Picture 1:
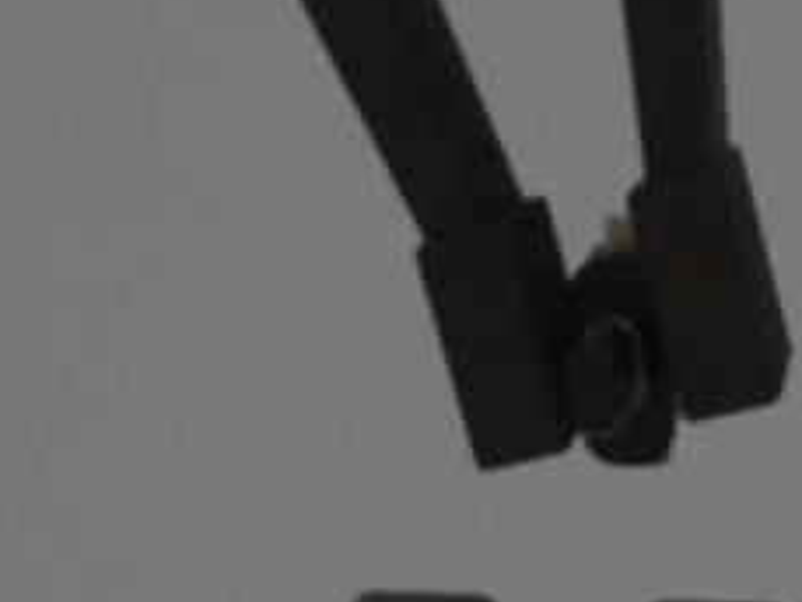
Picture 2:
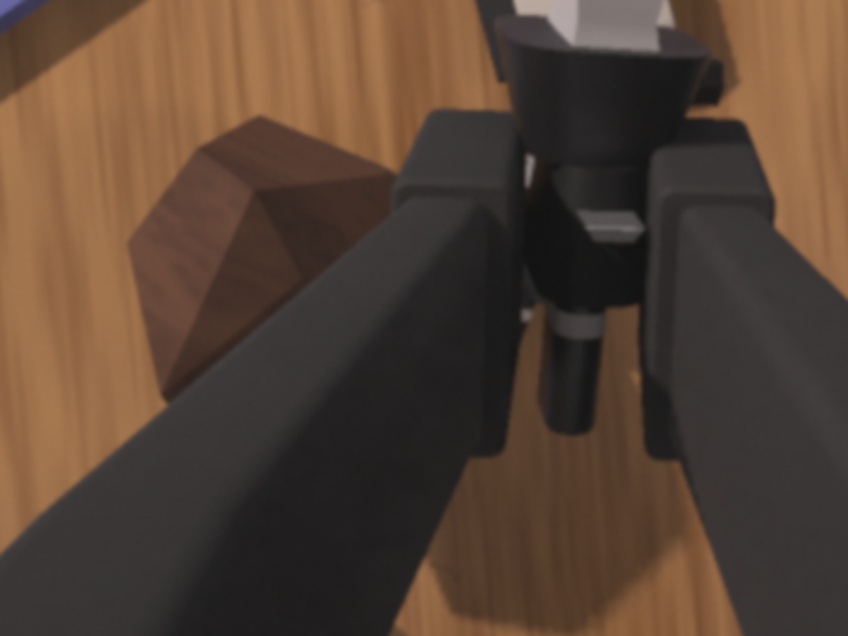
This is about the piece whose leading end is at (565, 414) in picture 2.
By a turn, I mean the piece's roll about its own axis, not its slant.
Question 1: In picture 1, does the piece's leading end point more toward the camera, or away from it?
toward
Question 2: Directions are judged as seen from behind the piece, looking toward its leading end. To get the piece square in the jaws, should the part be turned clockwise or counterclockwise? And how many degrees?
clockwise, 10 degrees
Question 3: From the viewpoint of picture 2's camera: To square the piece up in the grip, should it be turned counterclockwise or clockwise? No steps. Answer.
clockwise
